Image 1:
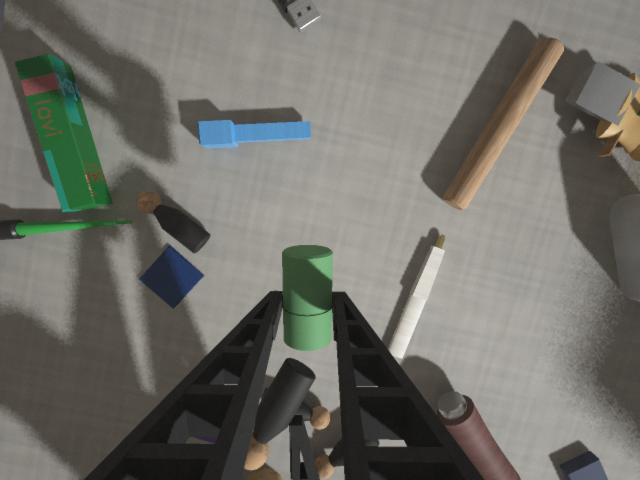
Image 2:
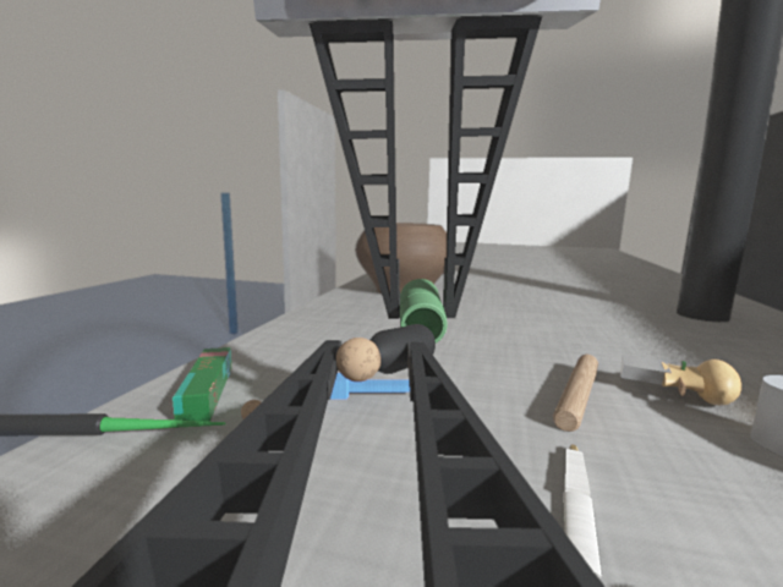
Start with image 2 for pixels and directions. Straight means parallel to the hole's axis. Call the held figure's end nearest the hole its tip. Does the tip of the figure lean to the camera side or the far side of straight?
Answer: It leans to the far side, by 20°.
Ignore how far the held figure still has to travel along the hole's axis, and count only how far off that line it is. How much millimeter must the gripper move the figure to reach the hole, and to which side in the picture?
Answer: 2 mm to the right
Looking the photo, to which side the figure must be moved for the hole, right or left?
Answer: Right
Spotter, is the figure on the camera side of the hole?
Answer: No
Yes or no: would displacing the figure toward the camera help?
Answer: Yes
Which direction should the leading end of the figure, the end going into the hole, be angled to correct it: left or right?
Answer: left
